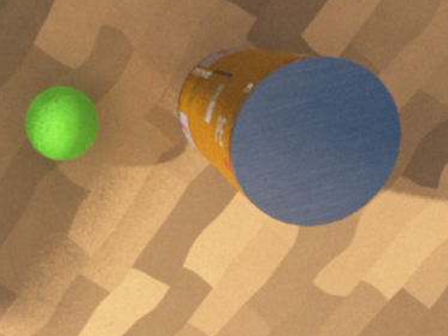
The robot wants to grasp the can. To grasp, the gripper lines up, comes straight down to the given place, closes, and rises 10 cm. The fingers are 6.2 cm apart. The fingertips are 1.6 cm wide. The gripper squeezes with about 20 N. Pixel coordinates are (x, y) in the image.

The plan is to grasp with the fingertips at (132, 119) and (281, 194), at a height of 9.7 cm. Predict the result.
A finger hits the can on the way in.
